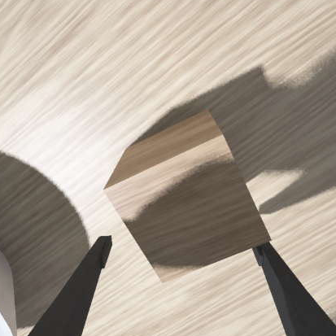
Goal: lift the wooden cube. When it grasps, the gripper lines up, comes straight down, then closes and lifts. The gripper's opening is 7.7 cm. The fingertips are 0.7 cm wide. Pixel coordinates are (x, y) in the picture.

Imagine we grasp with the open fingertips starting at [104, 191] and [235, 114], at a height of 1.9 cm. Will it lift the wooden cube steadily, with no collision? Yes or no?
Yes
